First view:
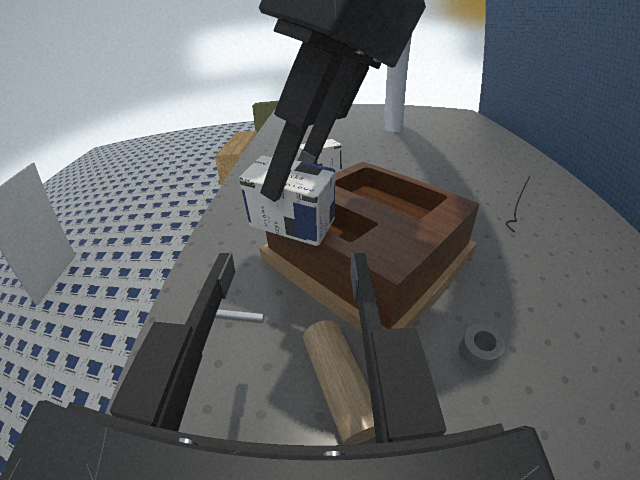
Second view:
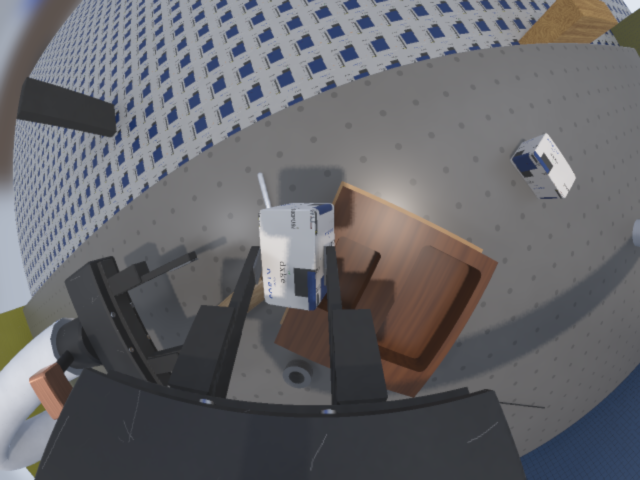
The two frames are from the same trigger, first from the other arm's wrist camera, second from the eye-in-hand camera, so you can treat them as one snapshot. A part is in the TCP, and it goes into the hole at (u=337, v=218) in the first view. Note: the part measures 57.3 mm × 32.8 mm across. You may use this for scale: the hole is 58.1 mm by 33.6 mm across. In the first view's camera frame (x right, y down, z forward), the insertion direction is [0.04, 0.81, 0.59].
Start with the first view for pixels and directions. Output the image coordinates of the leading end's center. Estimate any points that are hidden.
(291, 221)
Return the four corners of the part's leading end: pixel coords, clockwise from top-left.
(269, 200), (334, 217), (318, 246), (248, 225)
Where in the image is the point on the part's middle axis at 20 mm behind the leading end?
(289, 200)
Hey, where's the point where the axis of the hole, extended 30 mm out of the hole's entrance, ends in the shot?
(336, 184)
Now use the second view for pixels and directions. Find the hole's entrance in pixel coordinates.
(344, 279)
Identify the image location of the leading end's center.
(311, 243)
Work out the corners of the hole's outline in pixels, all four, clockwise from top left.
(340, 234), (382, 254), (348, 321), (308, 303)
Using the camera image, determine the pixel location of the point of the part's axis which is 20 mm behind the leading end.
(301, 250)
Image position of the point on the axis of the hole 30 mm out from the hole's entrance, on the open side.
(342, 293)
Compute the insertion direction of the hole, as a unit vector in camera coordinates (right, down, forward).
[0.16, -0.10, 0.98]
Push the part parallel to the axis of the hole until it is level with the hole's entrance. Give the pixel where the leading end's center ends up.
(313, 242)
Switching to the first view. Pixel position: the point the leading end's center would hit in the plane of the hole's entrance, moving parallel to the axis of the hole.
(292, 228)
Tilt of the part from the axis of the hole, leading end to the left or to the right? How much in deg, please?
Left, 1°
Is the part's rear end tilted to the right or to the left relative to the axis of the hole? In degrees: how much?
Right, 1°
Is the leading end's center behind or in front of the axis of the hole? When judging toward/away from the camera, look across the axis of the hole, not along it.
In front
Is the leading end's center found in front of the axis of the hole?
Yes
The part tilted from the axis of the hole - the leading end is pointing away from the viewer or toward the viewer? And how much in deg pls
Away, 10°
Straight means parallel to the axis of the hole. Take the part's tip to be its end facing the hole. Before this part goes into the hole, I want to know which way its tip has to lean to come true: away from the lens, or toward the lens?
Toward the lens
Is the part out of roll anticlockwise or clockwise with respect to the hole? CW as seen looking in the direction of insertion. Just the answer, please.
Anticlockwise
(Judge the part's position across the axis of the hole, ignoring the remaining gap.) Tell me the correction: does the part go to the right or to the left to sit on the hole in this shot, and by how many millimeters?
To the right, 35 millimeters
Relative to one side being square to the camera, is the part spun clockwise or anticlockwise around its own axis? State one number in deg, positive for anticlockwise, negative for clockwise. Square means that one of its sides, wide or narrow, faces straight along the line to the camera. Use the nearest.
-30
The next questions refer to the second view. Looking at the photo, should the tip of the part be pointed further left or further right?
It should be pointed further left.
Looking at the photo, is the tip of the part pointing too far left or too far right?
It's pointing too far right.
